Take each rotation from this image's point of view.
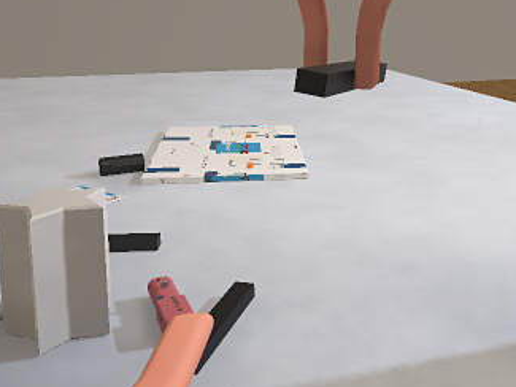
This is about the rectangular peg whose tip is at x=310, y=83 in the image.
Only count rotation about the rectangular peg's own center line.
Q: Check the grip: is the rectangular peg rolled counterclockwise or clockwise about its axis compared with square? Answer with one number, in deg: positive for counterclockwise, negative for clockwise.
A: -6.9

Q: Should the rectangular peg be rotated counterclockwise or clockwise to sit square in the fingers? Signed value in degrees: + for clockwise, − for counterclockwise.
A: -6.9
